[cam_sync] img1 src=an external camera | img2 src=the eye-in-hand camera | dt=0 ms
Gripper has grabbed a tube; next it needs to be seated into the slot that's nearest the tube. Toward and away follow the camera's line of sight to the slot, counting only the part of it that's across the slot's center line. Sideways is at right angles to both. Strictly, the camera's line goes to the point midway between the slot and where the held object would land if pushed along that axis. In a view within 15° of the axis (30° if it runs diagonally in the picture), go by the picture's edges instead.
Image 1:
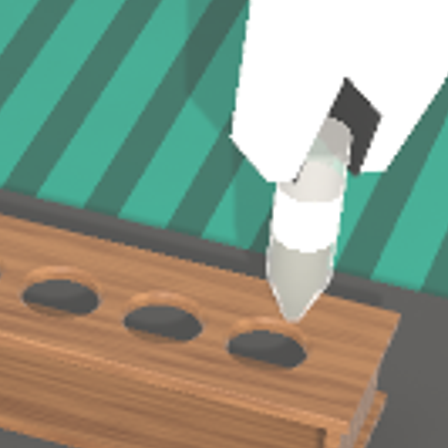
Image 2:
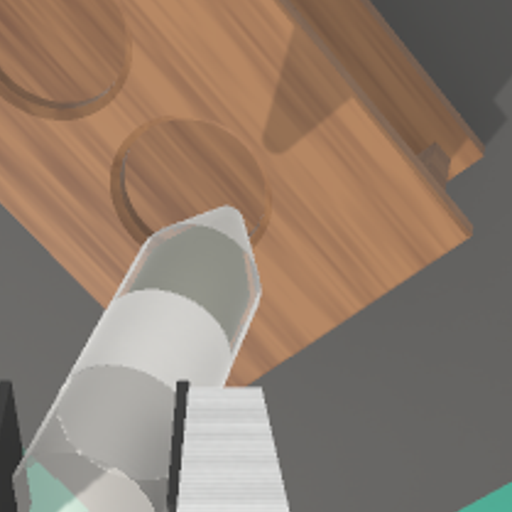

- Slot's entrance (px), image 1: [267, 343]
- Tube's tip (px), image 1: [292, 317]
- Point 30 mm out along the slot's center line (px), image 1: [283, 223]
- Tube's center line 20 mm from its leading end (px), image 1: [302, 243]
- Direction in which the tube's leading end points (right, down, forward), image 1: [-0.04, 0.68, 0.74]
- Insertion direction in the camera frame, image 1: [-0.05, 0.75, 0.66]
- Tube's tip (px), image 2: [228, 219]
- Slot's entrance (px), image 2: [190, 194]
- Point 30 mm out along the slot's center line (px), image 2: [121, 332]
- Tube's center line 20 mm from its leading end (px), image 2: [176, 325]
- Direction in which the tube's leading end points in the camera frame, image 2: [0.23, -0.66, 0.71]
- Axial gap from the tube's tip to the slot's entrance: 5.2 mm
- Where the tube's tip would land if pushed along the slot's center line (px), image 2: [237, 198]
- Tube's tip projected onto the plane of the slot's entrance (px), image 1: [289, 337]
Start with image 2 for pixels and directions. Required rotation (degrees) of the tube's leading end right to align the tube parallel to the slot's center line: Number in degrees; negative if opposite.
-1
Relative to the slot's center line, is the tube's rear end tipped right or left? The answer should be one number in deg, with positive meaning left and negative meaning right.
1
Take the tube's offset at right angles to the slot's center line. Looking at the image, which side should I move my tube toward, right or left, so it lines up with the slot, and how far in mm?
Left, 4.9 mm
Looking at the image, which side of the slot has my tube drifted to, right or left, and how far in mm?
Right, 4.9 mm
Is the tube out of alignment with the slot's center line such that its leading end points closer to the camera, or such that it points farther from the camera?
Closer
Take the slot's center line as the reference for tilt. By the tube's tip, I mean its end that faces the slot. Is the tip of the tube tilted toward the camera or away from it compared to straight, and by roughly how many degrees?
Toward the camera, 6°
